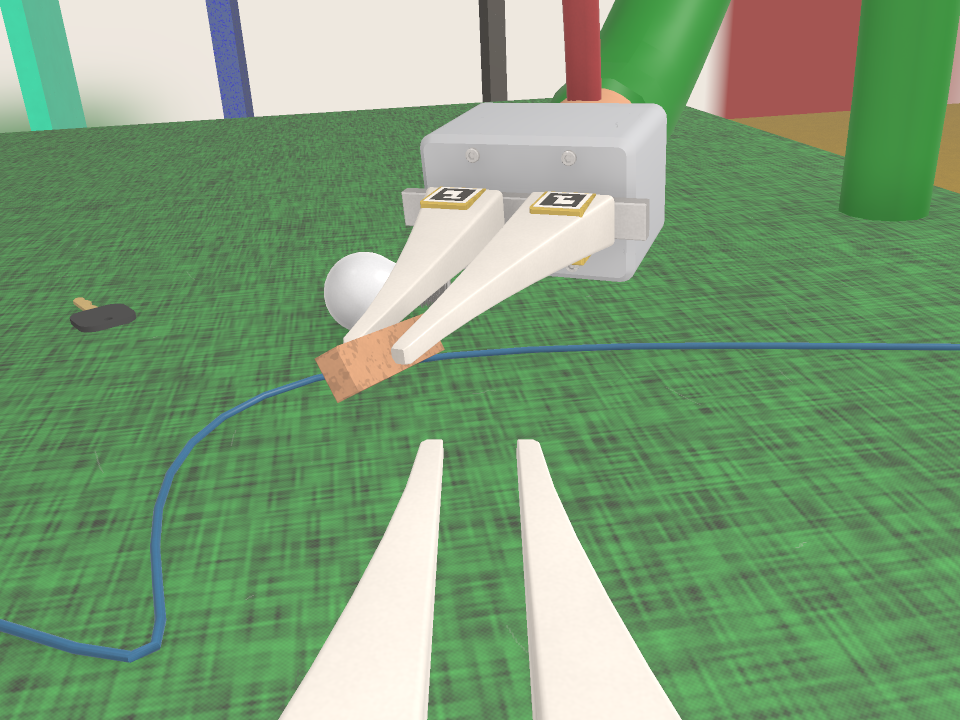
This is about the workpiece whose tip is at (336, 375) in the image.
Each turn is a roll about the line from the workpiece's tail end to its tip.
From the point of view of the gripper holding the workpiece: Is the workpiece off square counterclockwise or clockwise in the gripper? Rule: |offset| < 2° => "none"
clockwise
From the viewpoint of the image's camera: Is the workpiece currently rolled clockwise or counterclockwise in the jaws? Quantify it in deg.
counterclockwise, 31°
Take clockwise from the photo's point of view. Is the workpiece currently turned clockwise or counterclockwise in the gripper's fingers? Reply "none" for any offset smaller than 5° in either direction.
counterclockwise
